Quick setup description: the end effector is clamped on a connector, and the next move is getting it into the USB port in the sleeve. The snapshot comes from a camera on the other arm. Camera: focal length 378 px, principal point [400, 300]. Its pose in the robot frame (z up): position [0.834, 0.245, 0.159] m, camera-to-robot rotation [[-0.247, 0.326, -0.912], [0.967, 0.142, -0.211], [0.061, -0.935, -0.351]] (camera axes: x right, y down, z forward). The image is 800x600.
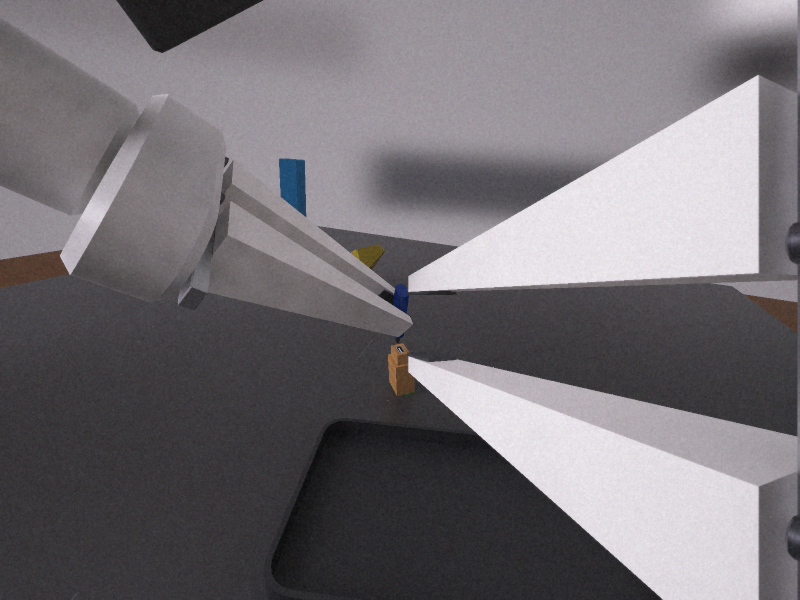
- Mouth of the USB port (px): [400, 349]
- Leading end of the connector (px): [396, 338]
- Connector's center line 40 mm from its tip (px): [401, 295]
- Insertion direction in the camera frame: [0.03, 0.92, 0.38]
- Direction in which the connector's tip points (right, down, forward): [-0.08, 0.73, 0.68]
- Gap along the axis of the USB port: 11 mm
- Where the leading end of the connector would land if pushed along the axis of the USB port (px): [397, 351]
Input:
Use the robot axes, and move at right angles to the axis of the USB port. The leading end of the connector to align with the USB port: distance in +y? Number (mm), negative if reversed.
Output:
1
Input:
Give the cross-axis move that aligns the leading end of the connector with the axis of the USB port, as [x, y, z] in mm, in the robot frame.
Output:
[-4.0, 1.2, 0.3]
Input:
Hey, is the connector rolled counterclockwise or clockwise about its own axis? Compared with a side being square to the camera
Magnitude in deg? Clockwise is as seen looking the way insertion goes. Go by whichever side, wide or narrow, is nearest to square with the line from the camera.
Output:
Hard to tell from this view: somewhere between 9 deg clockwise and 30 deg counterclockwise. A closer look or another angle would help.
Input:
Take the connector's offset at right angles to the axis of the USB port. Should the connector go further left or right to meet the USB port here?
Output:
right
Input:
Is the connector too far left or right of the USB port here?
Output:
left
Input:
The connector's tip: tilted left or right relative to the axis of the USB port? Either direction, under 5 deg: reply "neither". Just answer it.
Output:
Left
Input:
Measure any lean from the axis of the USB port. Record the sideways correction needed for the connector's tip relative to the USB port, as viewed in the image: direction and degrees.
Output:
Right, 6°
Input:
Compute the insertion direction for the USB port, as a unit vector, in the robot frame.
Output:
[-0.05, 0.08, -0.99]
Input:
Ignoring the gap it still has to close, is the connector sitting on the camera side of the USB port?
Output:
Yes
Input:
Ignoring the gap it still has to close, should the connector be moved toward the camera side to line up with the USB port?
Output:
No
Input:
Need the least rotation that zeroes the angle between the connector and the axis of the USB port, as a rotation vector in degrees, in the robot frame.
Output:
[11, -18, -2]
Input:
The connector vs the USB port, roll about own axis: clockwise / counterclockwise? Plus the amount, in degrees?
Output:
Hard to tell from this view: probably between 14 deg clockwise and 26 deg counterclockwise. I'd look again from closer, or from another side.
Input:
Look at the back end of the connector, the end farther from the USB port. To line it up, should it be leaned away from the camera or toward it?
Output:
Away
